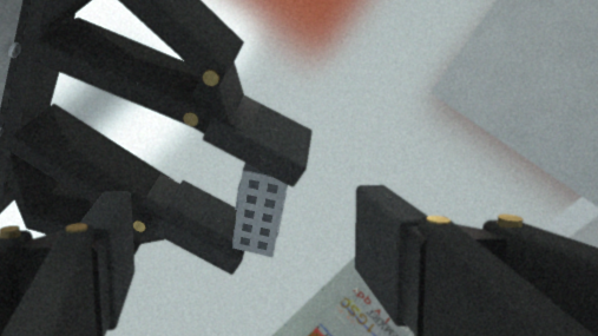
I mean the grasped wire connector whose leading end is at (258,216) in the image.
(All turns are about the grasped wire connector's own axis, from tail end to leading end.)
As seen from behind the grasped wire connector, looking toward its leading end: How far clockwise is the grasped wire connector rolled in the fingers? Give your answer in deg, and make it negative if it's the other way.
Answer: 19
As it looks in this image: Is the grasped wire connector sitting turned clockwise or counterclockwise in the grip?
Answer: counterclockwise
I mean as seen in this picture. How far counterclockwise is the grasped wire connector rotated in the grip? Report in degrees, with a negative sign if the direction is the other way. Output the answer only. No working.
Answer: 19
